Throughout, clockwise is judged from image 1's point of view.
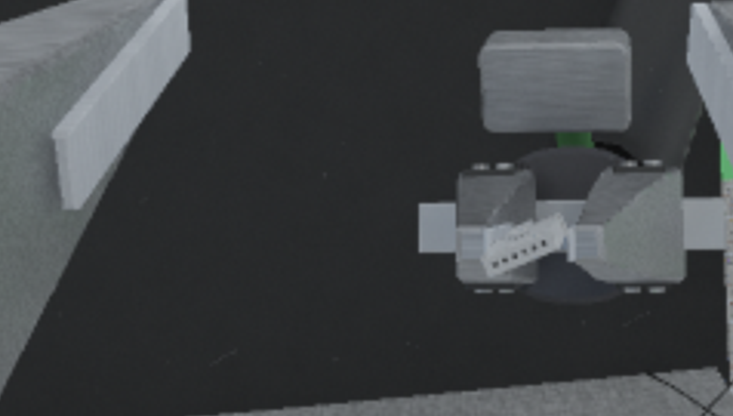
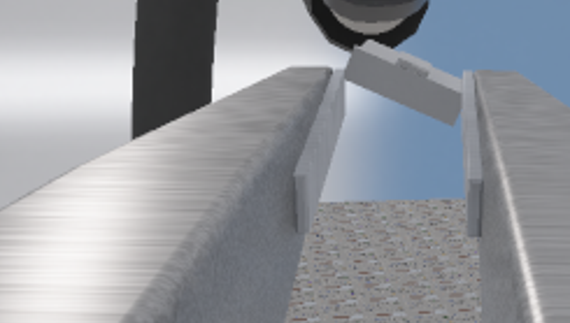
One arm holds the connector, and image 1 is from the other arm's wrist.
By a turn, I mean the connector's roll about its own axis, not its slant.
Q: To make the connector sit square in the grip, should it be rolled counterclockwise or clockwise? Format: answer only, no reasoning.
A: clockwise

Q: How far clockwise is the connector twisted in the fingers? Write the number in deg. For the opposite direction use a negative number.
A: -22
